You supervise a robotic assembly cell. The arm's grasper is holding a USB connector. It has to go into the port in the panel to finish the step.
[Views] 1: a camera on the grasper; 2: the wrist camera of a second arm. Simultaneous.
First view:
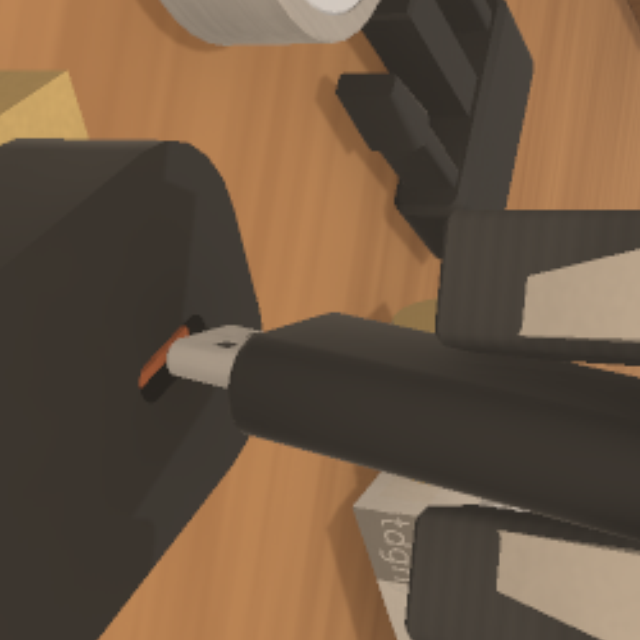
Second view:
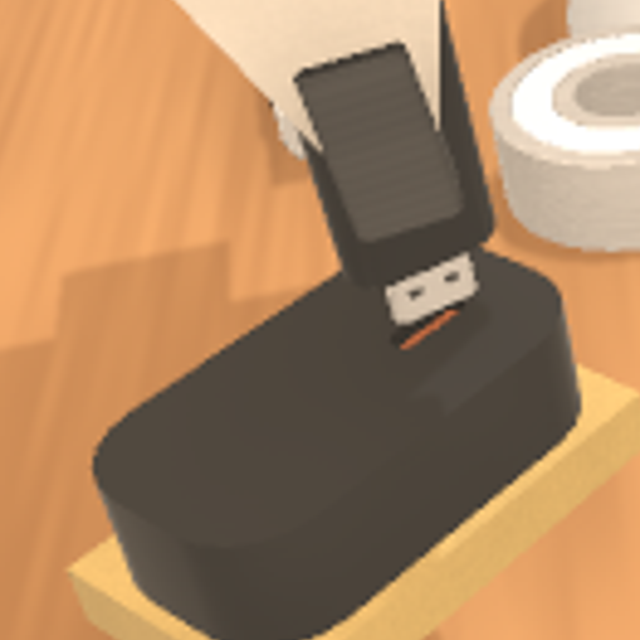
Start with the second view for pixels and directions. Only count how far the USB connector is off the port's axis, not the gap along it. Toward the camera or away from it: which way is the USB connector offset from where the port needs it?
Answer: Away

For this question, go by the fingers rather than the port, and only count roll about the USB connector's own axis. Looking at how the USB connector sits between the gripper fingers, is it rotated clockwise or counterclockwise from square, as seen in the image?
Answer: Counterclockwise

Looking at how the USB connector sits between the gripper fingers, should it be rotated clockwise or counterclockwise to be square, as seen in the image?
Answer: Clockwise

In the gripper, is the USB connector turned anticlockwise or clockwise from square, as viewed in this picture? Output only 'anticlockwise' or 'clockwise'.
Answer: anticlockwise

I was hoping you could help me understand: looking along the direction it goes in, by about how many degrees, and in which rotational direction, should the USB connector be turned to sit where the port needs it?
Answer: 22° counterclockwise

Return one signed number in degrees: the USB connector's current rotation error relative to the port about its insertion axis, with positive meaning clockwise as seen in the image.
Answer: 22

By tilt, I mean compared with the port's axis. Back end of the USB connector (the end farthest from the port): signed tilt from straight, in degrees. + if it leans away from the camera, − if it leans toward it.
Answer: -7°

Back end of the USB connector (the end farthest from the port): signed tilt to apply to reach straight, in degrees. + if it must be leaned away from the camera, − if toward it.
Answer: 7°

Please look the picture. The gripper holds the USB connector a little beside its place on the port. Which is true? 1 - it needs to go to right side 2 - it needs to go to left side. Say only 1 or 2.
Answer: 2
